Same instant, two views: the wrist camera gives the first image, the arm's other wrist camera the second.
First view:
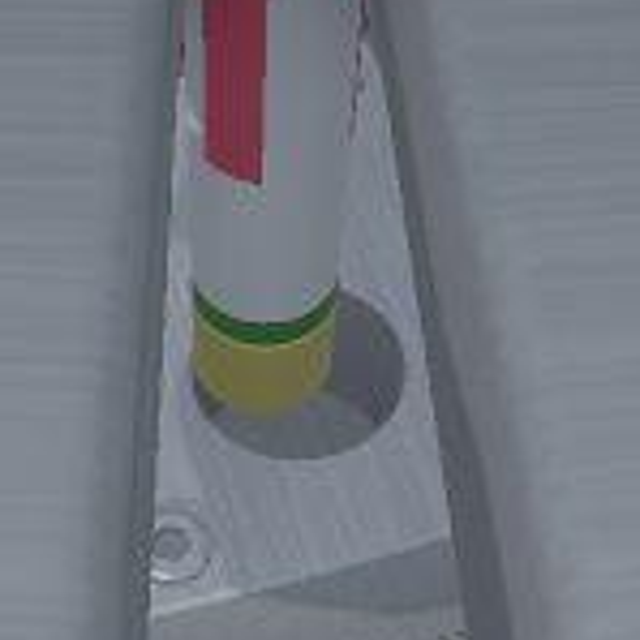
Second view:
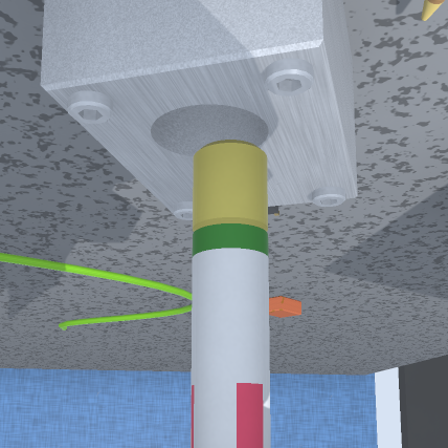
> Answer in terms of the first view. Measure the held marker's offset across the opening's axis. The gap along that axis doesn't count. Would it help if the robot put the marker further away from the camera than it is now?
Yes
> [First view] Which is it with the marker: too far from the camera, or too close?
Too close to the camera, 2 mm.
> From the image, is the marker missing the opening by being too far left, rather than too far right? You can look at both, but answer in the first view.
Yes
